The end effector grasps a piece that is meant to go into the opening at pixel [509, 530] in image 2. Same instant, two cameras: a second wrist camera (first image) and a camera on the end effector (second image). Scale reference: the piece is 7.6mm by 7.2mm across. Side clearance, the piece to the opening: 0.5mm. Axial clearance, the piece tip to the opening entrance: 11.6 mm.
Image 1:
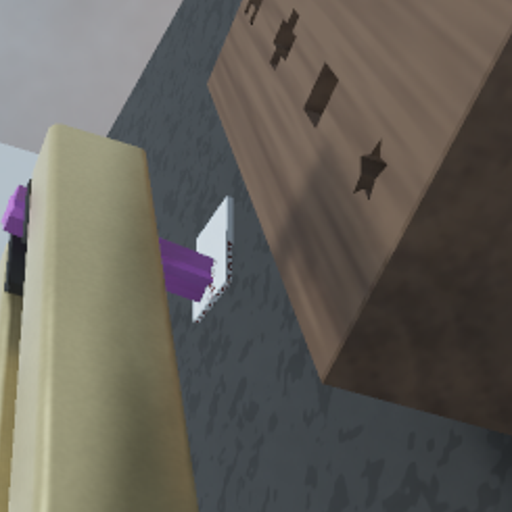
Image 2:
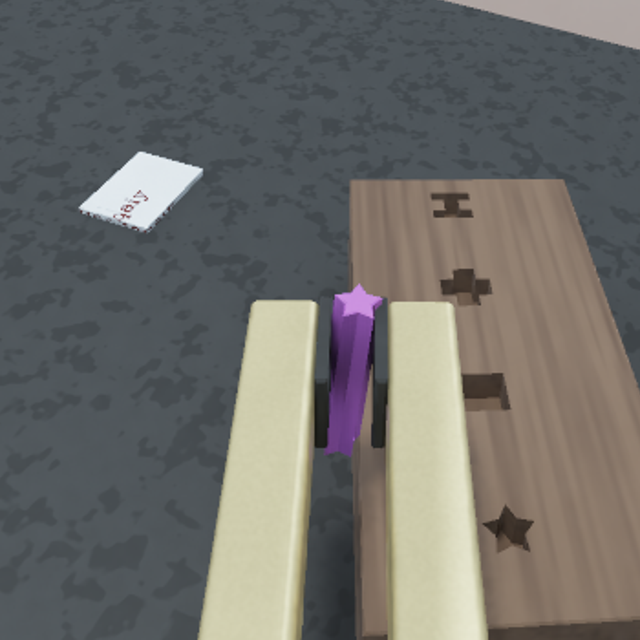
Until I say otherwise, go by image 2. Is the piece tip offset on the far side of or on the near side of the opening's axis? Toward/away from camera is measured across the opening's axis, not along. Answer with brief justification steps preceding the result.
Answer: Image 2: tip at [338, 441], opening at [509, 530]
Image 1: tip at [205, 280], opening at [370, 170]
Let g be the gap along the axis, d the offset away from image 2's camera, and s the offset to the right in image 2
s ≈ -31.6 mm
In image 2 it looks 6.3 mm out along the axis: 0.54 g + 0.83 d + 0.14 s = 6.3
In image 1 it looks 18.8 mm out along the axis: 0.91 g + 0.36 d - 0.2 s = 18.8
Solving: g = 11.6 mm, d = 5.4 mm
Final answer: Far side

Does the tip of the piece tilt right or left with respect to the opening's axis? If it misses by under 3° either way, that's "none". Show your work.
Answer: Tip at [338, 441]
30 mm back along its center line: [356, 319]
If it were straight, that would be at [340, 319]
The difference has a component of 15.8 px right
At about 6.29 px/mm, that's 15.8 / 6.29 = 2.5 mm
Its back end leans asin(2.5 / 30) = 5° that way, so its tip points left
Final answer: Left

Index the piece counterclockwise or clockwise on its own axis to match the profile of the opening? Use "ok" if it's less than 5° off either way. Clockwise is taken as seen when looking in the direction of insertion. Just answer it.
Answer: ok

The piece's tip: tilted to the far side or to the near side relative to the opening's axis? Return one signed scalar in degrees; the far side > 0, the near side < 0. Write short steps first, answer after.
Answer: Tip at [338, 441]
30 mm back along its center line: [356, 319]
If it were straight, that would be at [340, 319]
The difference has a component of 2.3 px to the far side
At about 4.8 px/mm, that's 2.3 / 4.8 = 0.5 mm
Its back end leans asin(0.5 / 30) = 1° that way, so its tip points to the near side
Final answer: -1
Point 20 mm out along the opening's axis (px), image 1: [240, 129]
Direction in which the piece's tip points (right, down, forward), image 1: [0.91, 0.36, 0.20]
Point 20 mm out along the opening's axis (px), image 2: [523, 458]
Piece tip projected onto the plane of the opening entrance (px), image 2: [337, 481]
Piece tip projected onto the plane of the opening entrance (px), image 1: [270, 299]
